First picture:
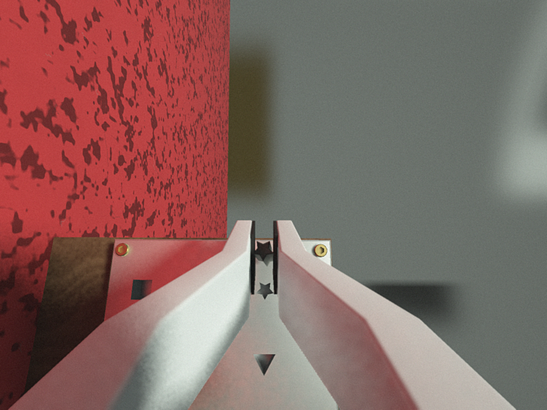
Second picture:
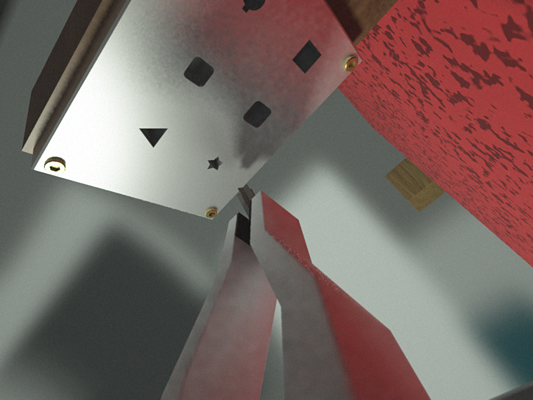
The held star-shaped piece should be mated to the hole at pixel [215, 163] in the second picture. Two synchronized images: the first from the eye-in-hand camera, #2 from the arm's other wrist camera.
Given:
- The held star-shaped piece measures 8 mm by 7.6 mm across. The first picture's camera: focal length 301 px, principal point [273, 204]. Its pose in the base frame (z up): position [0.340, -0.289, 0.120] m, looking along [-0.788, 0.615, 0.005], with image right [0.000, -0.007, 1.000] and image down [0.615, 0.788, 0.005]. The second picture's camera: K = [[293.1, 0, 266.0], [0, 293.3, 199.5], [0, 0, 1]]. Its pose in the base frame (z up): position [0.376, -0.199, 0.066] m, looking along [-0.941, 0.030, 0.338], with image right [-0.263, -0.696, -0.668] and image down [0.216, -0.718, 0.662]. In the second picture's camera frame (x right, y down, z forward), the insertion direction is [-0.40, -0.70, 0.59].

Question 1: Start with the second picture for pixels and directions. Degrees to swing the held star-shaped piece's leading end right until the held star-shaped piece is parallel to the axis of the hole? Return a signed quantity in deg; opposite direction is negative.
2
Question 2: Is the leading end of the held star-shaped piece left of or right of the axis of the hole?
right
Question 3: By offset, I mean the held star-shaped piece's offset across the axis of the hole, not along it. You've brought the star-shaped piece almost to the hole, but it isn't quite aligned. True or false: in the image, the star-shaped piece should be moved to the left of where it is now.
True
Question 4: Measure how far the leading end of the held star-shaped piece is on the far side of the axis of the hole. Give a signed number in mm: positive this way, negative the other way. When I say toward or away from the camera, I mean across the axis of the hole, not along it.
13.2
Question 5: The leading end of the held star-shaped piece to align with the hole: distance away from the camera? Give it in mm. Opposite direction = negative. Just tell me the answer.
-13.2
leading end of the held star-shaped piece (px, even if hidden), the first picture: [267, 257]
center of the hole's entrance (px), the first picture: [264, 290]
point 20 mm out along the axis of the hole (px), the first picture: [263, 291]
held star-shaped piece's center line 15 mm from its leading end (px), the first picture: [265, 254]
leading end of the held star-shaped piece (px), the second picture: [243, 189]
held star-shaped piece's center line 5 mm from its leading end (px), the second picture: [247, 196]
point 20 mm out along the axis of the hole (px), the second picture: [228, 193]
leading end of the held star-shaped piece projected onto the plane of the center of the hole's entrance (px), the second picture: [235, 175]
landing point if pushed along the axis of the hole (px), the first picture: [267, 259]
